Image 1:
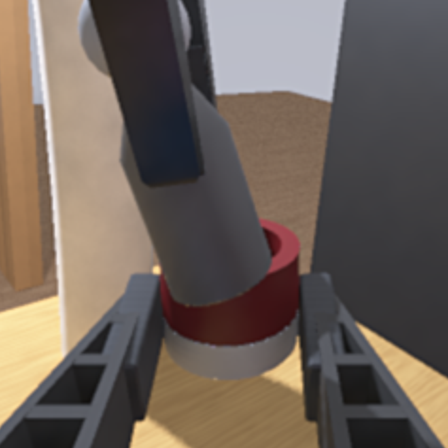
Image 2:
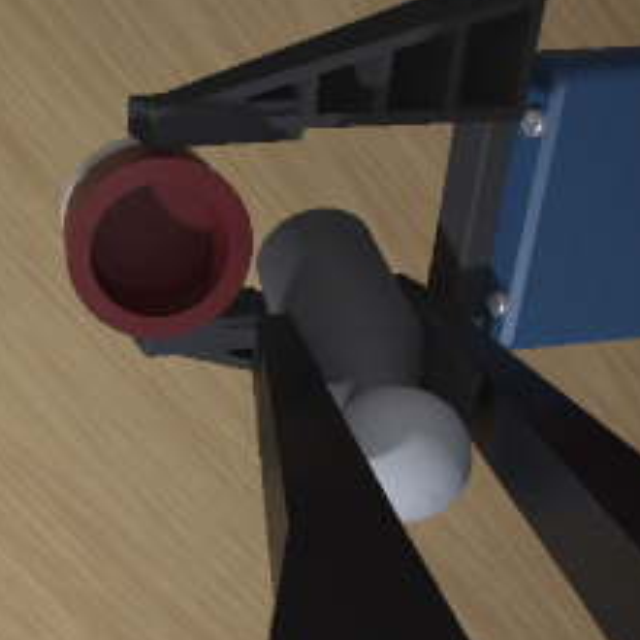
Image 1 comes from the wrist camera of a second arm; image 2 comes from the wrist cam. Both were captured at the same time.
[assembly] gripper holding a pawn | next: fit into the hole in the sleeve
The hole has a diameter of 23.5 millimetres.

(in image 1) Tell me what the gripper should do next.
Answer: Tilt the pawn's rear end 16 degrees to the right and 3 degrees toward the viewer, pivoting on its leading end. Move the pawn 24.1 mm away from the viewer. Then guide it straight in.
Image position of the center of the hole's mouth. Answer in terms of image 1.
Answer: (229, 243)
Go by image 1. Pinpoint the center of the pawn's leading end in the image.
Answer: (222, 276)
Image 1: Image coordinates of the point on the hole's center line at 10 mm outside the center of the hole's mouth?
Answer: (228, 202)
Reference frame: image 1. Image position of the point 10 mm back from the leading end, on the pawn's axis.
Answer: (204, 226)
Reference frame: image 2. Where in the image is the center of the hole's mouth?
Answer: (159, 252)
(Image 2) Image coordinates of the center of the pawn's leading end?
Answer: (313, 255)
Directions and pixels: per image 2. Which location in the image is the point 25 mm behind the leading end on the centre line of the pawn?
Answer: (355, 355)
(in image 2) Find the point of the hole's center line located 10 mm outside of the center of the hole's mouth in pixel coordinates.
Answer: (168, 270)
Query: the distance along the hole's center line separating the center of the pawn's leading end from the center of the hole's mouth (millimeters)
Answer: 5.4 mm
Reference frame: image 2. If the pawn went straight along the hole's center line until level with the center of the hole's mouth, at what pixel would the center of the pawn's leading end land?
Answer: (303, 246)
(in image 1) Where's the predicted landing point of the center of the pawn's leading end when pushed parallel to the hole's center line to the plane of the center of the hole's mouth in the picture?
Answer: (223, 303)
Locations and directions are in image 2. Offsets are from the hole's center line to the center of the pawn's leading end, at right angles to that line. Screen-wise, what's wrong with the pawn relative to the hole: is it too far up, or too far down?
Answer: It's too far up on the screen.
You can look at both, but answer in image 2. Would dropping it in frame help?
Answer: Yes
